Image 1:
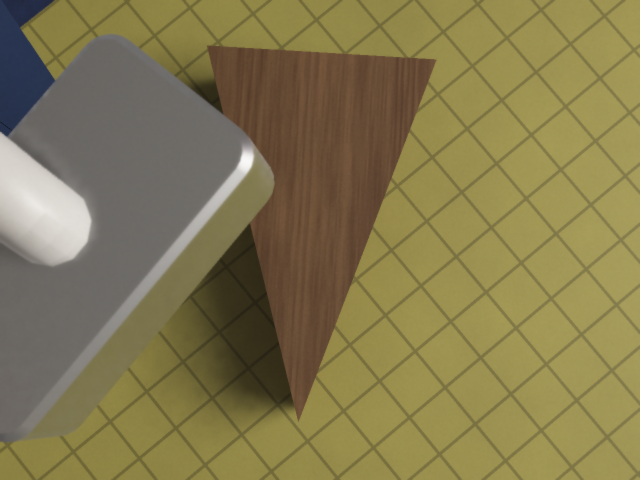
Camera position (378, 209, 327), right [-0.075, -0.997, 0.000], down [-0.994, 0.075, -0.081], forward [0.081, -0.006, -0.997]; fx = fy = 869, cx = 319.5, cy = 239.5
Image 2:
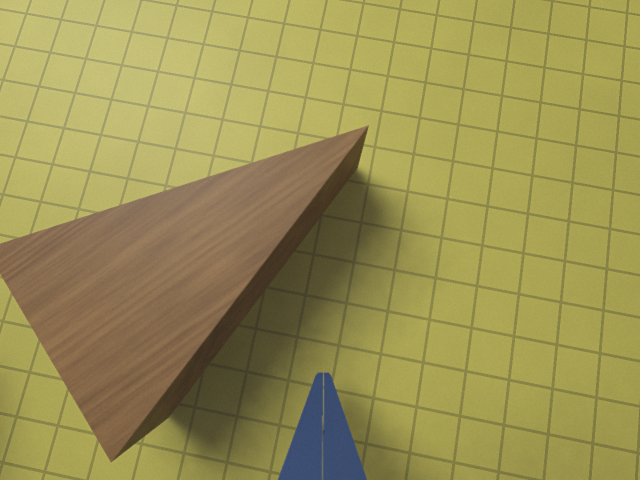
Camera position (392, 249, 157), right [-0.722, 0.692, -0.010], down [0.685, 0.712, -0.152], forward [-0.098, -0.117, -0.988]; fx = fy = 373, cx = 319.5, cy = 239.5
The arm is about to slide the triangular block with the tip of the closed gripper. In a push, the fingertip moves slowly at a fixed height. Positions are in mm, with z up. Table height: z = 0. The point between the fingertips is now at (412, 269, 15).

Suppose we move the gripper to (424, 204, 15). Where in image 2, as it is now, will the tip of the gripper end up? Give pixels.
(182, 269)

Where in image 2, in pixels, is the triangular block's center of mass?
(183, 275)

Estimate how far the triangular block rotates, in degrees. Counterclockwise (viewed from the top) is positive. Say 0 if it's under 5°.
0

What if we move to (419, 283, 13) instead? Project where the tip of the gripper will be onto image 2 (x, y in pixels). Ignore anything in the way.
(336, 417)
